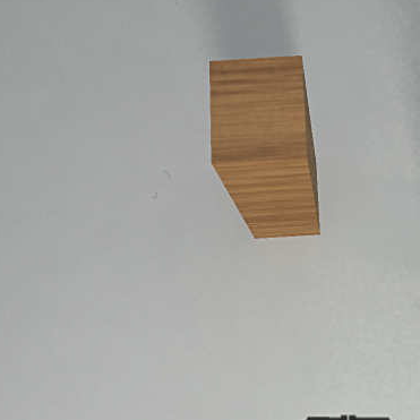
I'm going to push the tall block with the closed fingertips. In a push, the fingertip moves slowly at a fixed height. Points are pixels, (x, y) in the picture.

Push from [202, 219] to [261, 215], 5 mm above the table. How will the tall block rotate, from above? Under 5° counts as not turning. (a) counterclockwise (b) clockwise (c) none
a
